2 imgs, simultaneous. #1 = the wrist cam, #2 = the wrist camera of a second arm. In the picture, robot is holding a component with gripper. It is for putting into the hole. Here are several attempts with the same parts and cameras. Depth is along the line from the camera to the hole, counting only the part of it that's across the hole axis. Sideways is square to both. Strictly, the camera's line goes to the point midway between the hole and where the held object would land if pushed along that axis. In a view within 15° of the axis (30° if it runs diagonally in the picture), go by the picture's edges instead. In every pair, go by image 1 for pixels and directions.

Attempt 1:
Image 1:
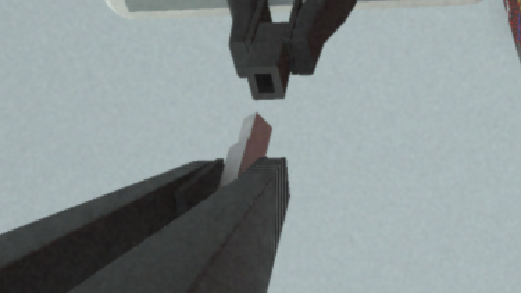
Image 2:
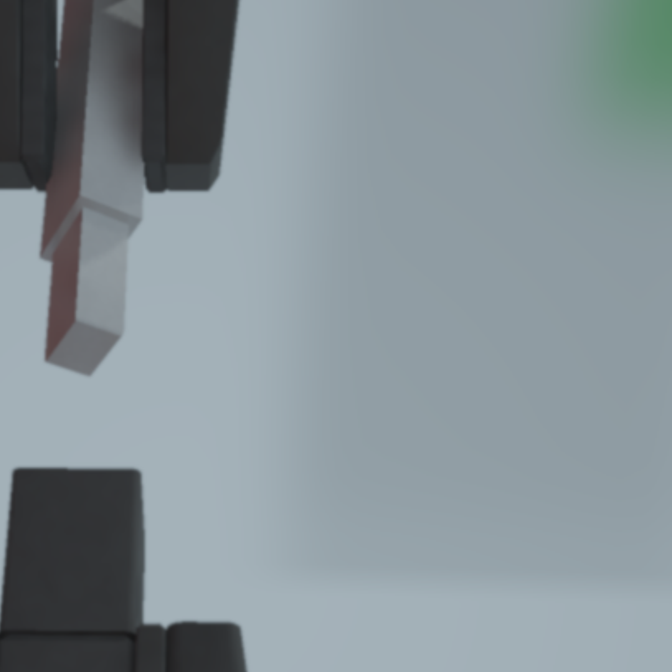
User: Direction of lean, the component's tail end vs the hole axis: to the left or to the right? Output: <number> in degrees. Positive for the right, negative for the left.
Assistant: 0
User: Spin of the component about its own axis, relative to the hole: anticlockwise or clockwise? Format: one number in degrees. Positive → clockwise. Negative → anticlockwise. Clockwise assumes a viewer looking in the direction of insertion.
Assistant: -28
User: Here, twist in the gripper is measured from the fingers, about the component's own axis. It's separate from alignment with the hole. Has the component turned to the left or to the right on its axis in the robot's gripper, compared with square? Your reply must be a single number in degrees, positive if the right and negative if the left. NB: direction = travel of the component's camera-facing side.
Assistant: -28
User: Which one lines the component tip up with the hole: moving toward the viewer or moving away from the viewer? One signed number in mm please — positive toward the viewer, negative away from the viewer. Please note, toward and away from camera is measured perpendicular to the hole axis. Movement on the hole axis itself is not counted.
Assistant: 1
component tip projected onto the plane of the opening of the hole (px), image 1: (268, 86)
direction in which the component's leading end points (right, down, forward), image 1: [-0.02, -0.69, 0.73]

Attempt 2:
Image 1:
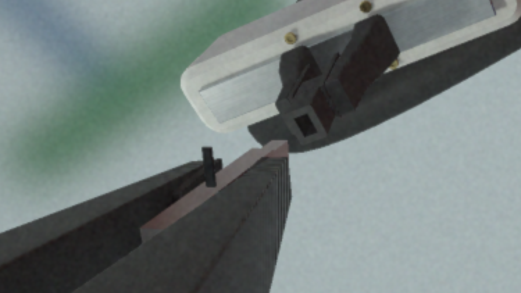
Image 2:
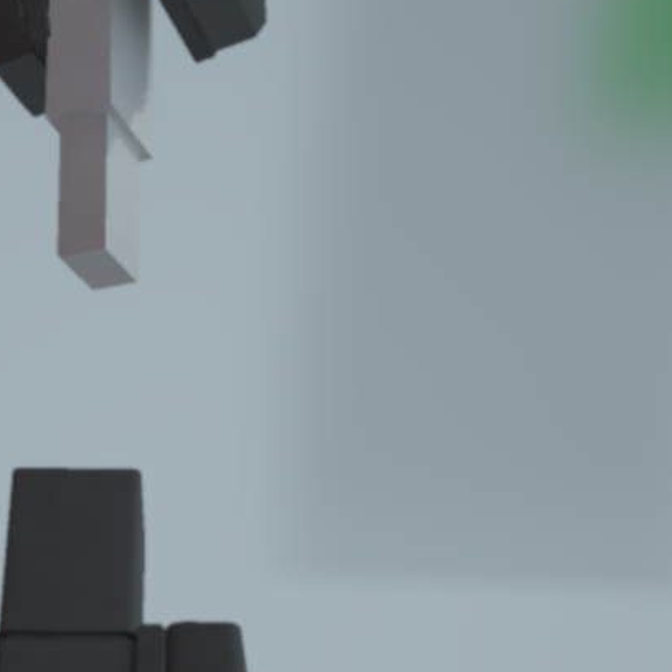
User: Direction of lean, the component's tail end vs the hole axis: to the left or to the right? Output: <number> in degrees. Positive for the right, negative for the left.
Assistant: -11
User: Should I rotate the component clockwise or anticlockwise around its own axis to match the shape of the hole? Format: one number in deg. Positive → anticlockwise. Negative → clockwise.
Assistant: 22
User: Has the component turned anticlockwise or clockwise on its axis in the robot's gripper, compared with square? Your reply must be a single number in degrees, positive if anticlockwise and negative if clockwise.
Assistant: -2
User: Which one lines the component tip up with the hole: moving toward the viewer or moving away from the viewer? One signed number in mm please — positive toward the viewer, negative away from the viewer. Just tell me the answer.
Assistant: -2
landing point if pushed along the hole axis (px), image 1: (298, 117)
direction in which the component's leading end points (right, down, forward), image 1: [0.15, -0.29, 0.94]

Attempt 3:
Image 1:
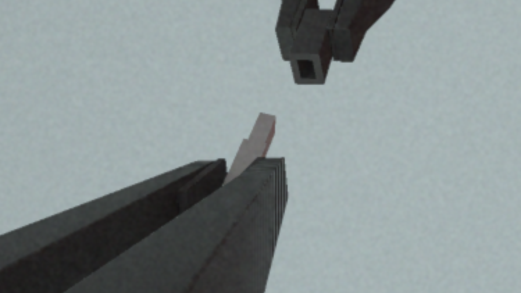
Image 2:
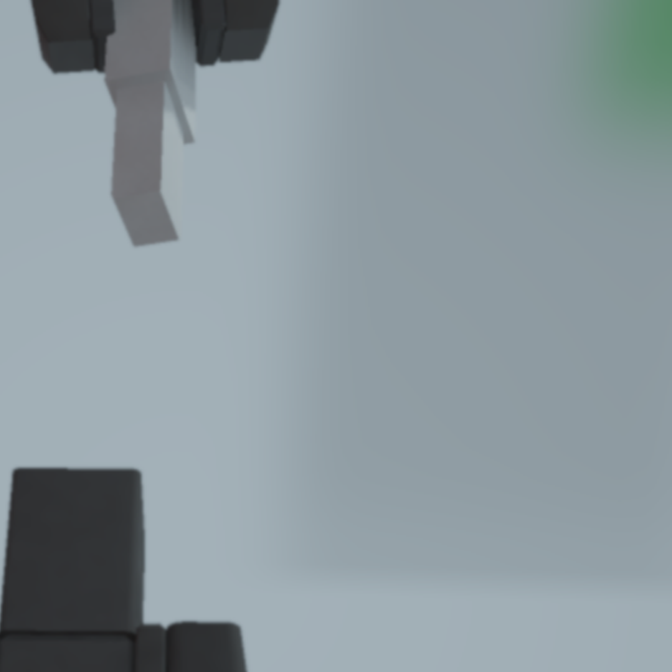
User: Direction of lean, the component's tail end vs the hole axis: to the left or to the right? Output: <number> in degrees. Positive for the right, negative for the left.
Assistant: -2
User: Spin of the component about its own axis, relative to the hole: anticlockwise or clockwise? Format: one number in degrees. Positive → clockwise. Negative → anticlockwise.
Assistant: 14
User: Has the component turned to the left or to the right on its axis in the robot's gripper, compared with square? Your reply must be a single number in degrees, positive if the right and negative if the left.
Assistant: 14
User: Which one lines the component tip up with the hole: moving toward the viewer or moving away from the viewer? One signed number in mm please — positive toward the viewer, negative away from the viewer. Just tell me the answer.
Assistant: -1
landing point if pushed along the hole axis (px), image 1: (290, 61)
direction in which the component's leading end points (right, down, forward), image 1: [0.10, -0.68, 0.72]

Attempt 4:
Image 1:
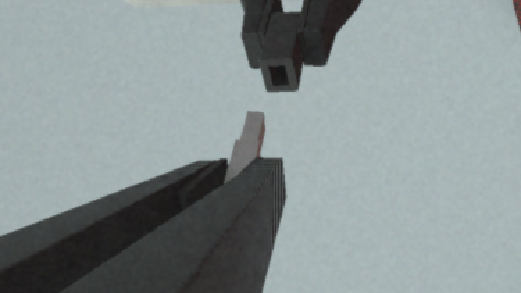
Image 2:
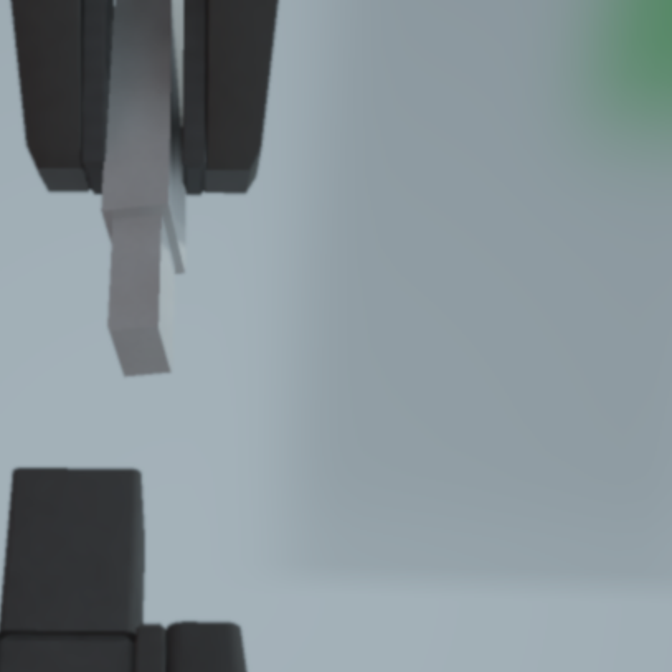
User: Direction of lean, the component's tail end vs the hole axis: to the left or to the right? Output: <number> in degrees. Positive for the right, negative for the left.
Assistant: 0
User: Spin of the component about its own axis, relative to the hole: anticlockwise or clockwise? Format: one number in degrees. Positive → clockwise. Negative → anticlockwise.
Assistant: 9
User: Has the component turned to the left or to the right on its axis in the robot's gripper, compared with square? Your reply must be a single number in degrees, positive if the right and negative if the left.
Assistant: 9
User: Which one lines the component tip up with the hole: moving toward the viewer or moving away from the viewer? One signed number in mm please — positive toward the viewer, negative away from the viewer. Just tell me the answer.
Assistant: 3
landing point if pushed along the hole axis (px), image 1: (266, 81)
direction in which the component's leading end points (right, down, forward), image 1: [-0.02, -0.71, 0.70]

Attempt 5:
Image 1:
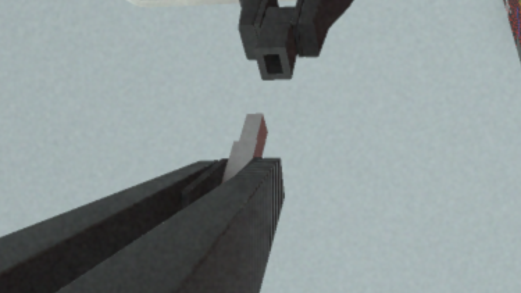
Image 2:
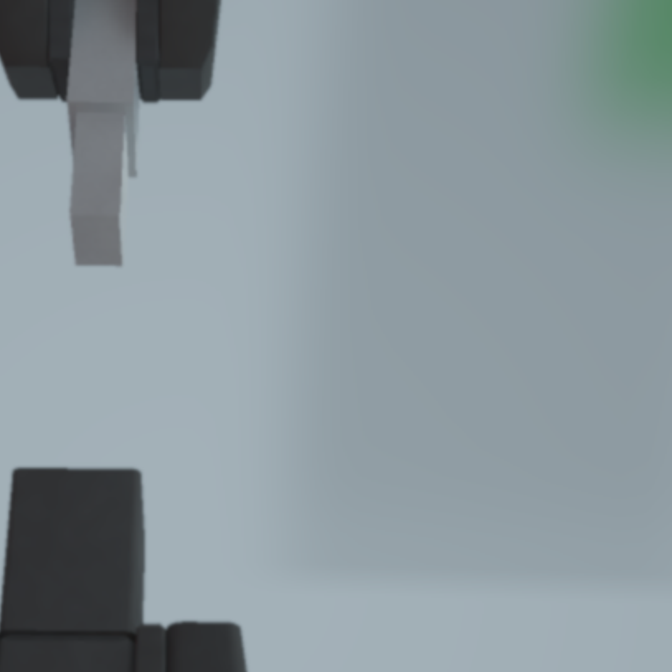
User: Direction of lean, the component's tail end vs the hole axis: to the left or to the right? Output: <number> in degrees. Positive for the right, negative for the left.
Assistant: 0
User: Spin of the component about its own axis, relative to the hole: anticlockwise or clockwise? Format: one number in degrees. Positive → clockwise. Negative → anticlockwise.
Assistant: 0
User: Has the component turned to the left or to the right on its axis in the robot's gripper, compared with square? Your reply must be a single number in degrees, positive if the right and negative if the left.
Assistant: 0
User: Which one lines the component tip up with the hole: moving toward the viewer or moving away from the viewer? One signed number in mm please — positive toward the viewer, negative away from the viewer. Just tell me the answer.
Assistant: 0
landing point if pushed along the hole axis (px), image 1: (273, 64)
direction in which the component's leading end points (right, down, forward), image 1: [-0.02, -0.69, 0.73]
